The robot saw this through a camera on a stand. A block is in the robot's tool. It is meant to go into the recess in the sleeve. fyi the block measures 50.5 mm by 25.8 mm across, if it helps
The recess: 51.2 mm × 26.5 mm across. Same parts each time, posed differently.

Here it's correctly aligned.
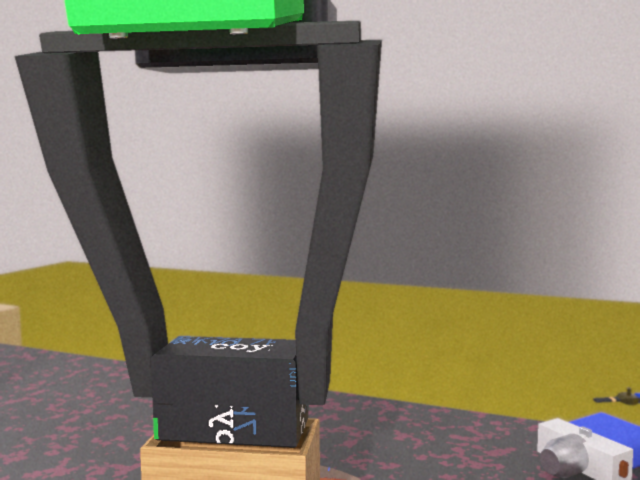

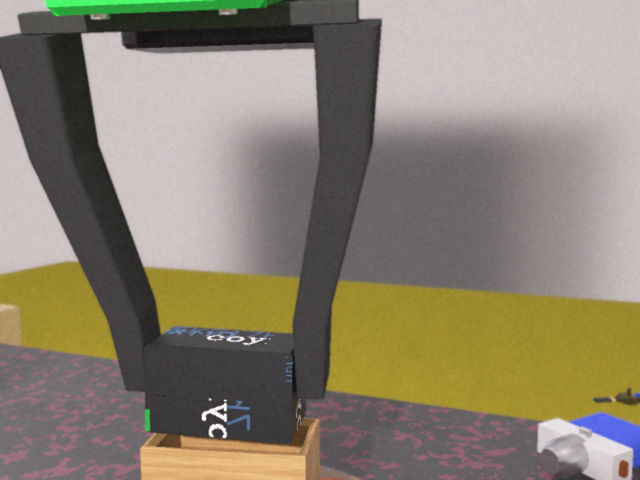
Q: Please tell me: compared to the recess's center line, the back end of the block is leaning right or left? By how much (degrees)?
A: 1 degree right

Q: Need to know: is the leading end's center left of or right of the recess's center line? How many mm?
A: 2 mm left

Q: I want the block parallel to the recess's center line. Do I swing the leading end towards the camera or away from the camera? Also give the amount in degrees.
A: 0 degrees
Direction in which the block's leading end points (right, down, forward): [-0.02, 0.99, 0.13]

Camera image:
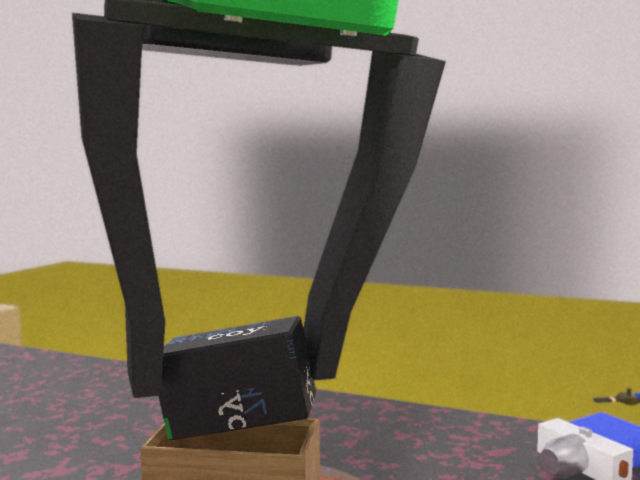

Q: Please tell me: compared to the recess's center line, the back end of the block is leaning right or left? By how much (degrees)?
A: 11 degrees left

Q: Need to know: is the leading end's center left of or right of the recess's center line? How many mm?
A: 4 mm right

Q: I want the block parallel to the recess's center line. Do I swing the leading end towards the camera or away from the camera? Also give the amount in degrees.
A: 3 degrees away
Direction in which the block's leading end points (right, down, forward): [0.20, 0.98, 0.09]

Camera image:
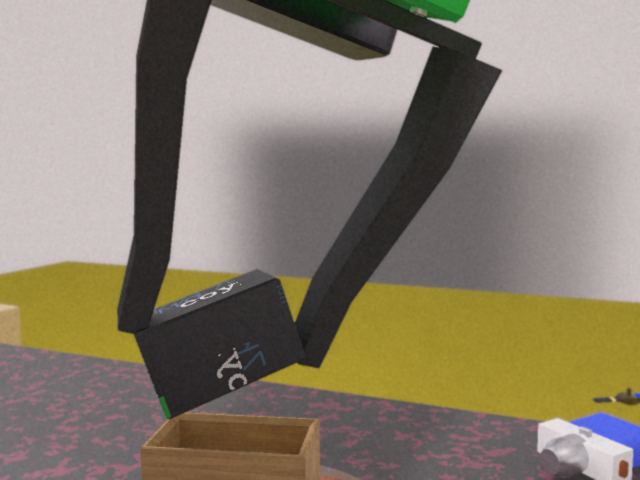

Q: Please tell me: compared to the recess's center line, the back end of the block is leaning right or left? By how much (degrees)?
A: 17 degrees left

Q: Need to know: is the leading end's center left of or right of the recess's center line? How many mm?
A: 1 mm left

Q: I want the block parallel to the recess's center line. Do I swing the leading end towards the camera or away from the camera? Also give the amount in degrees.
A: 2 degrees towards
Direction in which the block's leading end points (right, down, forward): [0.30, 0.93, 0.19]

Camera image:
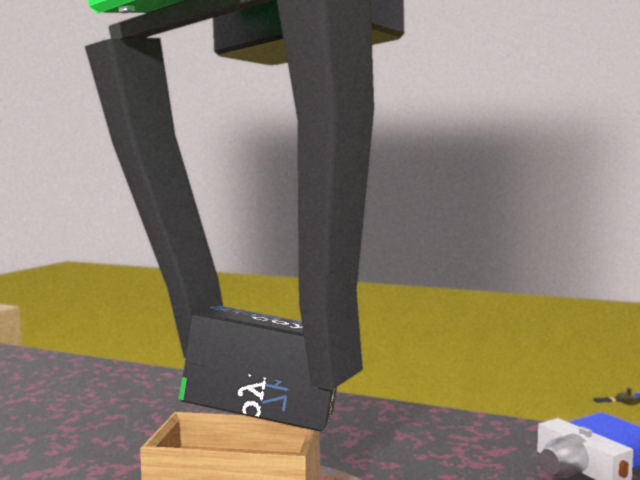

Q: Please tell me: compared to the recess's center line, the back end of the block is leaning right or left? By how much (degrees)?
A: 11 degrees right

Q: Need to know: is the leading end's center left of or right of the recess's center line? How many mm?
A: 9 mm right

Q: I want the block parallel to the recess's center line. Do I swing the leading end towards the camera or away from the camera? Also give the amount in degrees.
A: 4 degrees away
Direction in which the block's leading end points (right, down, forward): [-0.17, 0.99, 0.03]

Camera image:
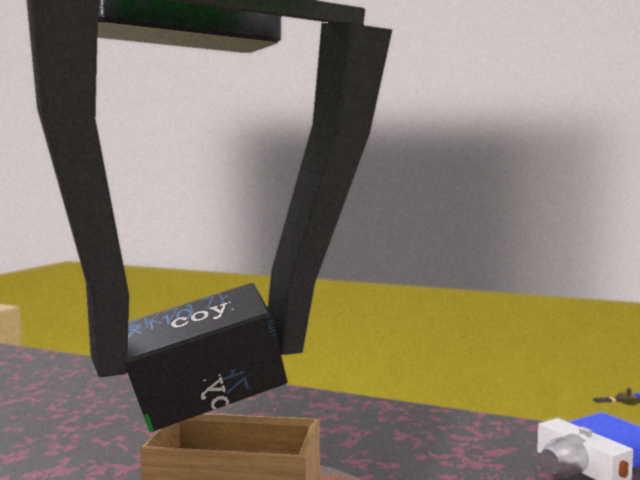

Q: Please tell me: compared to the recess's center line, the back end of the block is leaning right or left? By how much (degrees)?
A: 12 degrees left

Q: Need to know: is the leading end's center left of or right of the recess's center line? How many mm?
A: 7 mm left

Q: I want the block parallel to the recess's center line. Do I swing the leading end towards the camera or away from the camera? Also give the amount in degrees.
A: 17 degrees towards
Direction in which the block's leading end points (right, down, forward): [0.17, 0.88, 0.43]

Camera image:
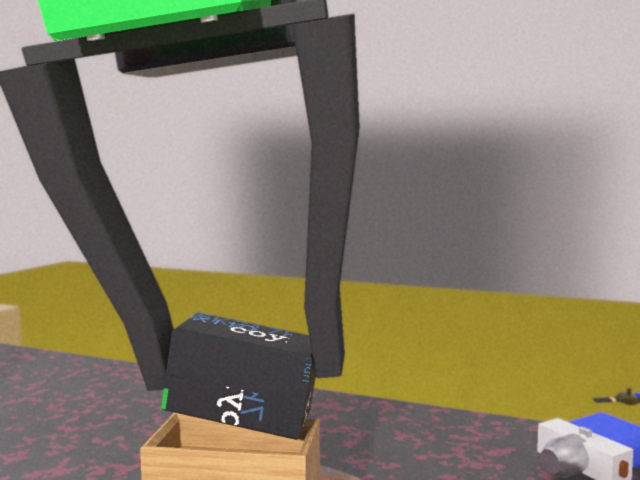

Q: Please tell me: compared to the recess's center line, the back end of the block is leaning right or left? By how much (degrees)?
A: 10 degrees right

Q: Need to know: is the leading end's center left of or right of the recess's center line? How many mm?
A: 2 mm right

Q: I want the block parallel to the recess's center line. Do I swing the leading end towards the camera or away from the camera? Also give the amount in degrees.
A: 2 degrees towards
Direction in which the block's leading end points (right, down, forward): [-0.17, 0.98, 0.14]

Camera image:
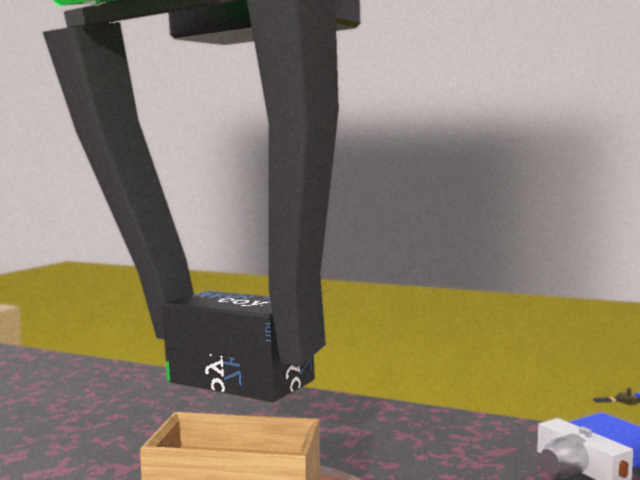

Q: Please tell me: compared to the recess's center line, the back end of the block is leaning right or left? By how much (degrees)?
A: 2 degrees left

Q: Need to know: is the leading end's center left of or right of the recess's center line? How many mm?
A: 3 mm right

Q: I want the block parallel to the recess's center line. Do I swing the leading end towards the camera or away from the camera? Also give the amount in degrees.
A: 0 degrees
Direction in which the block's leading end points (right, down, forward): [0.04, 0.99, 0.12]
